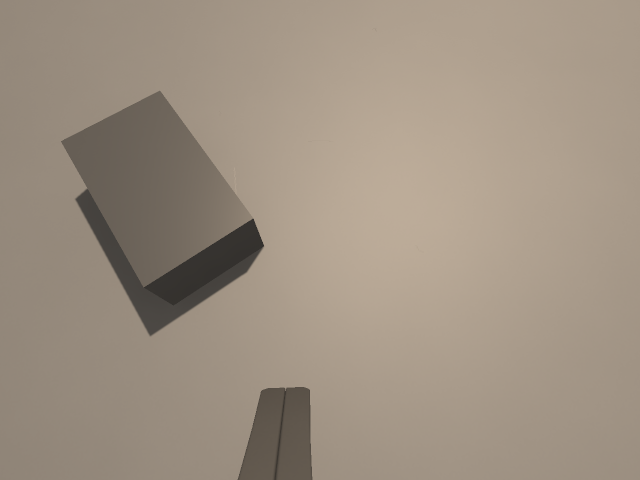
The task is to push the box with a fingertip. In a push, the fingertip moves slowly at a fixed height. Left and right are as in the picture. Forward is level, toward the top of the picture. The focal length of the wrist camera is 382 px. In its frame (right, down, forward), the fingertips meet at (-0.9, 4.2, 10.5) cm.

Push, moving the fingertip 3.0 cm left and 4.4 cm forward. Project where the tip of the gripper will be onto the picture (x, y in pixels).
(195, 243)

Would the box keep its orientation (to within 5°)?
Yes
